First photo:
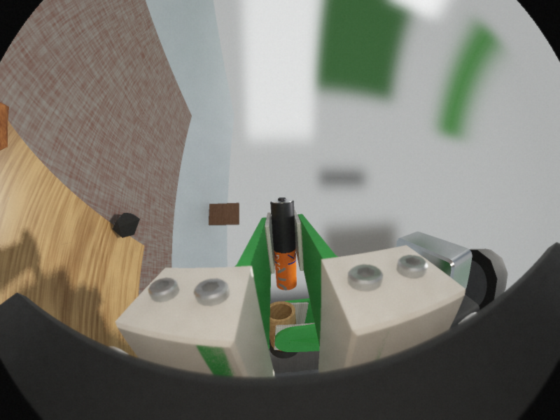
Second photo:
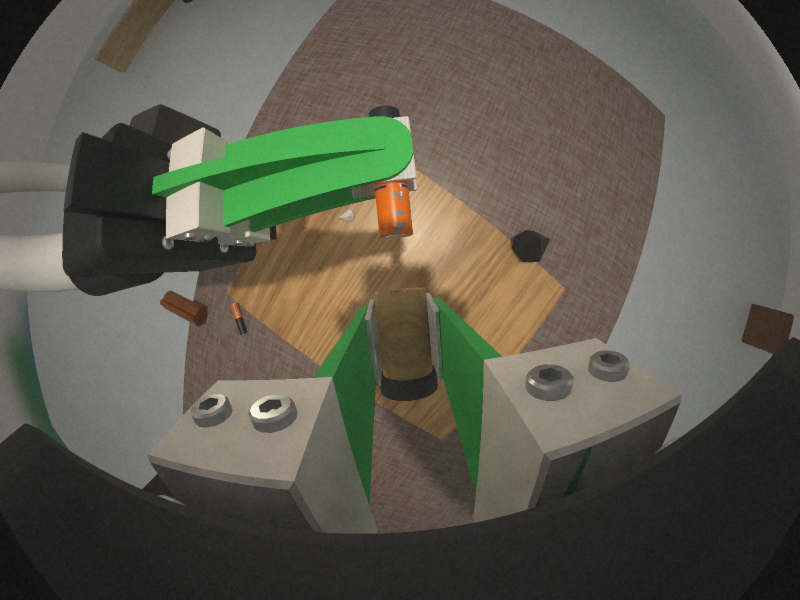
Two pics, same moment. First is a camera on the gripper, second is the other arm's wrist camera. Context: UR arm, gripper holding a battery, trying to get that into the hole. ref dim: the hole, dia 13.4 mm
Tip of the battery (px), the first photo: (286, 284)
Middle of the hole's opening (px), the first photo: (279, 310)
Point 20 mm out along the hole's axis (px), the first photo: (276, 282)
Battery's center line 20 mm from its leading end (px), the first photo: (284, 250)
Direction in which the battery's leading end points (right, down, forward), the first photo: [0.06, 0.97, 0.22]
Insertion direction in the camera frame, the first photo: [0.09, 0.97, 0.23]
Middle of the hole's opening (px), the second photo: (399, 290)
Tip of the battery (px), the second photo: (396, 236)
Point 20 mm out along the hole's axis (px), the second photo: (393, 230)
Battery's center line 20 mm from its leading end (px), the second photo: (390, 175)
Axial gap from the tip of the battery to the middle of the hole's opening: 16.9 mm
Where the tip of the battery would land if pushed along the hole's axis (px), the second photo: (401, 291)
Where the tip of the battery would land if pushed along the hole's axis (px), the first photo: (289, 308)
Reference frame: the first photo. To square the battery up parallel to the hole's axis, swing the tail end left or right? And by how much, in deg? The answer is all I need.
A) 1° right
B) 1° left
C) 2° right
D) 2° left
D
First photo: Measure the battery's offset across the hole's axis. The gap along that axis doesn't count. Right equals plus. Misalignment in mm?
5.2 mm
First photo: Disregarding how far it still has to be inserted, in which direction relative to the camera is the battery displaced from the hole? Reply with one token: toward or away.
away
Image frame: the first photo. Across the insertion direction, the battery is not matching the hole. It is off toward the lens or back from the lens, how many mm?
Back from the lens, 0.8 mm.
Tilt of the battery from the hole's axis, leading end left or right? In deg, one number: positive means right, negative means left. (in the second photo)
0
